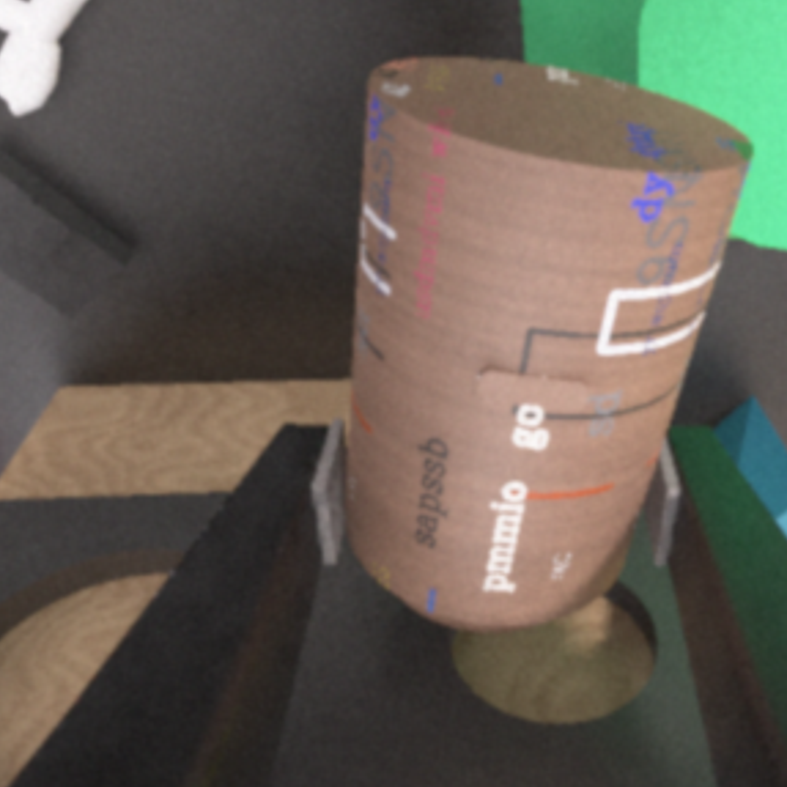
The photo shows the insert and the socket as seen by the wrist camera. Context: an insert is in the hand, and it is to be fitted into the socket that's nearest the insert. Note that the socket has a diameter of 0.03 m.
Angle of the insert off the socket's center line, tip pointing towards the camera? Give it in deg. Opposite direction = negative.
1
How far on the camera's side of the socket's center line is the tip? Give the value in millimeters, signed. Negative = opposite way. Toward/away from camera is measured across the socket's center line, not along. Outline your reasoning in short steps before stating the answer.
Tip at (481, 554), socket at (553, 632)
Gap along the axis ≈ 12.0 mm
Pushed straight in, it lands at (481, 613)
Its miss has a component of 16.2 px further from the camera
Scale that way ≈ 5.3 px/mm
Offset = 16.2 / 5.3 = 3.1 mm
Answer: -3.1
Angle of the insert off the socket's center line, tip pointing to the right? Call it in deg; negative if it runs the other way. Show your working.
Tip at (481, 554)
50 mm back along its center line: (546, 203)
If it were straight, that would be at (481, 200)
The difference has a component of 65.0 px to the right
At about 9.64 px/mm, that's 65.0 / 9.64 = 6.7 mm
Its back end leans asin(6.7 / 50) = 8° that way, so its tip points to the left
Answer: -8
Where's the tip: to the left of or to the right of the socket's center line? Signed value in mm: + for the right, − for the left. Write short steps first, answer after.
Tip at (481, 554), socket at (553, 632)
Gap along the axis ≈ 12.0 mm
Pushed straight in, it lands at (481, 613)
Its miss has a component of 72.6 px to the left
Scale that way ≈ 6.9 px/mm
Offset = 72.6 / 6.9 = 10.5 mm
Answer: -10.5
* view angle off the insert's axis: 48°
